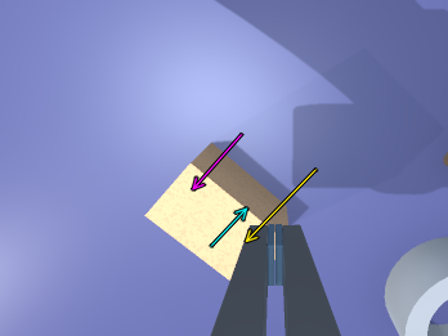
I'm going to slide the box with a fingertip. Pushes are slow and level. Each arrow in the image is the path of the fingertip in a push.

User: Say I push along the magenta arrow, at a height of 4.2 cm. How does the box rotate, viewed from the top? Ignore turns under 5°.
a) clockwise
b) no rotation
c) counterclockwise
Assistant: c
